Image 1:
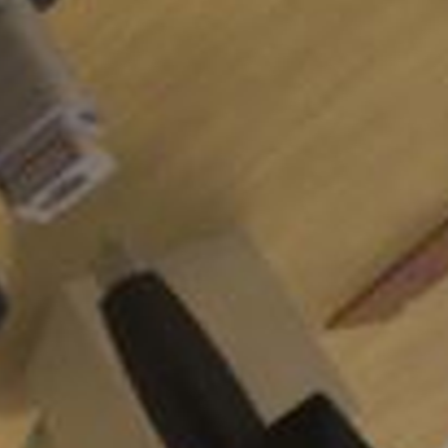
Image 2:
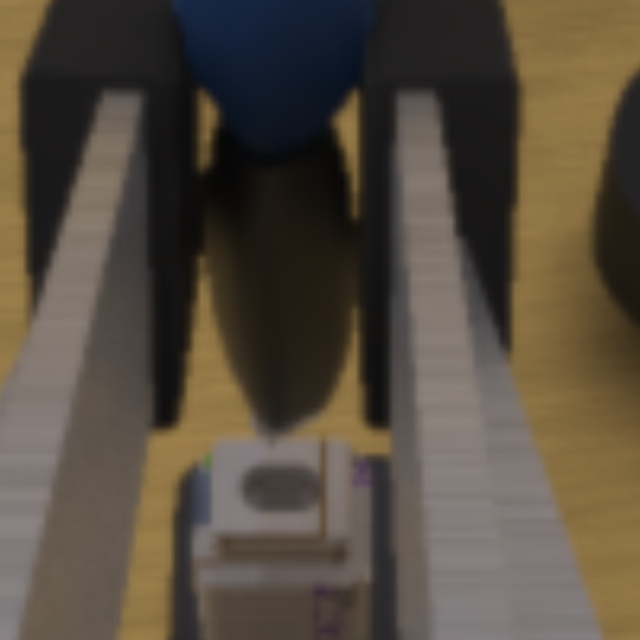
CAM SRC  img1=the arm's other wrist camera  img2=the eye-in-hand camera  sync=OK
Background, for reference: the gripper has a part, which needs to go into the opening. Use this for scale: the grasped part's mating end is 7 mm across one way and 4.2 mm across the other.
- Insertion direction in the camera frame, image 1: [-0.51, -0.79, 0.34]
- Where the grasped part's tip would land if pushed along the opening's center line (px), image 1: (72, 196)
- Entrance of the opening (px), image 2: (281, 487)
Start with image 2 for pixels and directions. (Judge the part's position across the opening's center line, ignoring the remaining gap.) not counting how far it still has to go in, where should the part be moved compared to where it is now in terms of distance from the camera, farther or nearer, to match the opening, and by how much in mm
nearer, 3 mm
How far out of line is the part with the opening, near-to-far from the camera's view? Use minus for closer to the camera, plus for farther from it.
+3 mm
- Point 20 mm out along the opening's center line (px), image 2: (277, 392)
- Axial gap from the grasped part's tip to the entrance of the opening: 9 mm
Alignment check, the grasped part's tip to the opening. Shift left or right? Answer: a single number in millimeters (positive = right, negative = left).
-1
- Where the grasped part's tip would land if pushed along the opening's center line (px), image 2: (287, 456)
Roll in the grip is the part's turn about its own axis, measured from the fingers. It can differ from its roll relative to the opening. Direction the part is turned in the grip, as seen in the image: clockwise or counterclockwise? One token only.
counterclockwise
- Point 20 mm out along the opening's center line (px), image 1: (138, 313)
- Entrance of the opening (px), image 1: (64, 190)
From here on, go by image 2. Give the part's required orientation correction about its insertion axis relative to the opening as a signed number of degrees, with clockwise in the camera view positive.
27°
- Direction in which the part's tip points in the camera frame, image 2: [-0.02, 0.54, 0.84]
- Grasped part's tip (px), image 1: (105, 251)
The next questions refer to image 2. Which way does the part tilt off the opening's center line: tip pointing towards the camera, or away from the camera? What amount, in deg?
0 degrees
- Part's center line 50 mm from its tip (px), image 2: (276, 108)
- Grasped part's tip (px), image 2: (286, 413)
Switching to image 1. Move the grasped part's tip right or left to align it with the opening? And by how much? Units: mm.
0 mm
